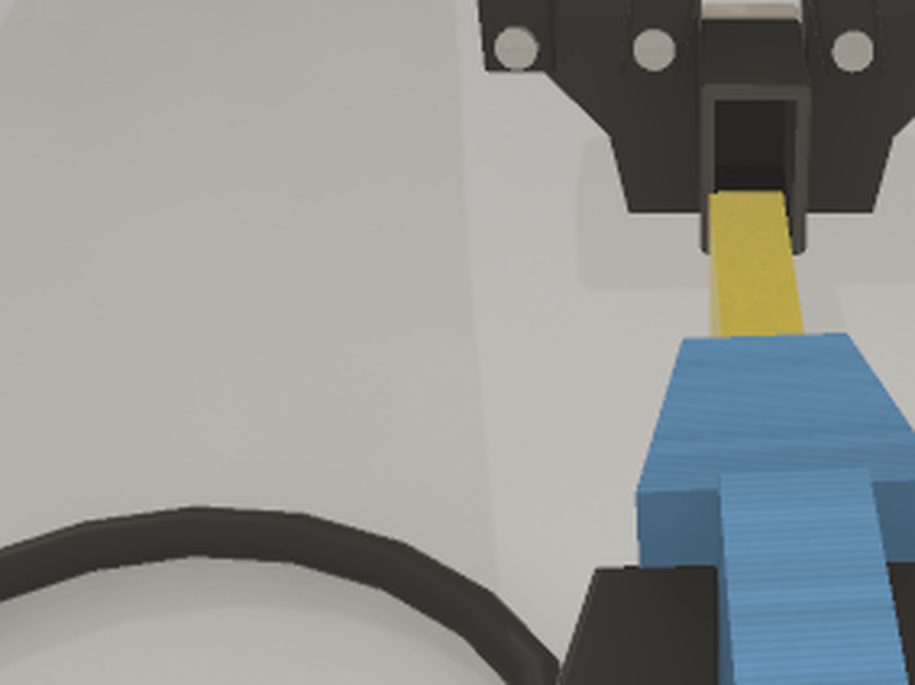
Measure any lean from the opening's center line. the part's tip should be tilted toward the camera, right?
no
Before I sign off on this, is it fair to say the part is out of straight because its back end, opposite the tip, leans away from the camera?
Yes
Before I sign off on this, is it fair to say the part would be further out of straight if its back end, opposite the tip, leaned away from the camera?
Yes
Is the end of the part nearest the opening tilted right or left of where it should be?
left
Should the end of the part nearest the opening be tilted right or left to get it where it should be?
right
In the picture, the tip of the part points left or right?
left
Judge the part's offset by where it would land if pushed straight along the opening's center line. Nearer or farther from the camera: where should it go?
farther
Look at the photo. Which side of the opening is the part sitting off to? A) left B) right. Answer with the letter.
A
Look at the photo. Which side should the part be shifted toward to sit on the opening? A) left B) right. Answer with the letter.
B
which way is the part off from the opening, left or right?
left
